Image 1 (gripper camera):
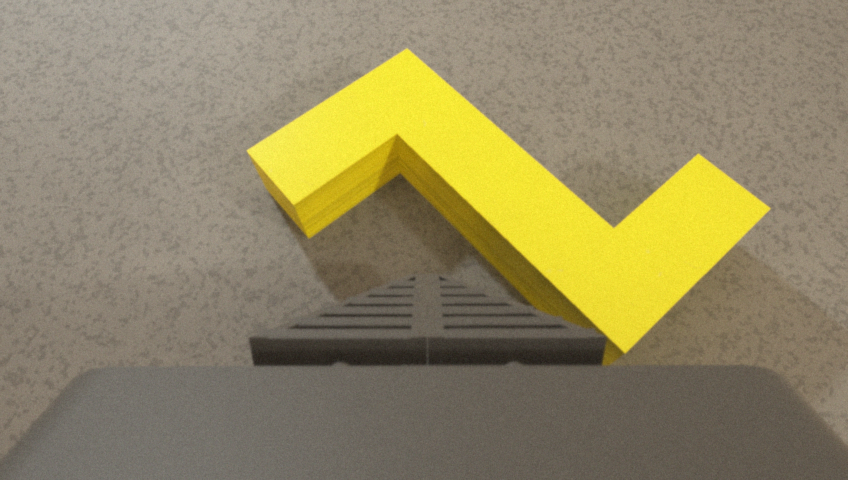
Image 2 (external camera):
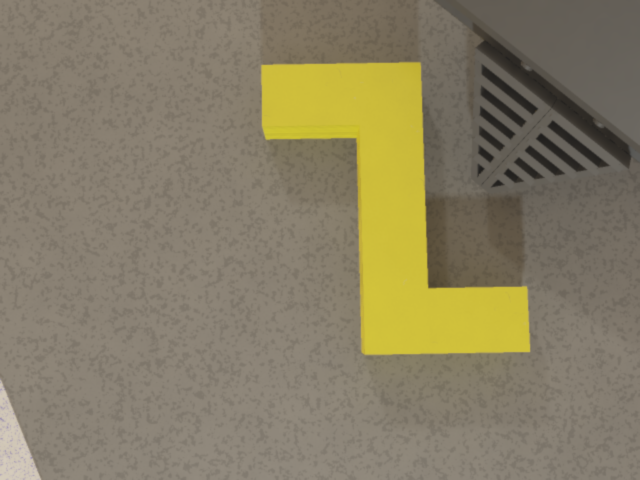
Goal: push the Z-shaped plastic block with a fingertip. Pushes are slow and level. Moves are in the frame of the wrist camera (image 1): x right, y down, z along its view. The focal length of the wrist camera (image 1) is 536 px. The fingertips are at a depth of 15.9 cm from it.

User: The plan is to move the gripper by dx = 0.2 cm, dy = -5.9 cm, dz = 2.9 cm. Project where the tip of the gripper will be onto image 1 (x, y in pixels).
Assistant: (431, 121)

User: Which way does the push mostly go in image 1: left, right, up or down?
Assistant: up

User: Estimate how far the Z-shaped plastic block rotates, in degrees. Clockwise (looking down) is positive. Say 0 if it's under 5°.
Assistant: 13
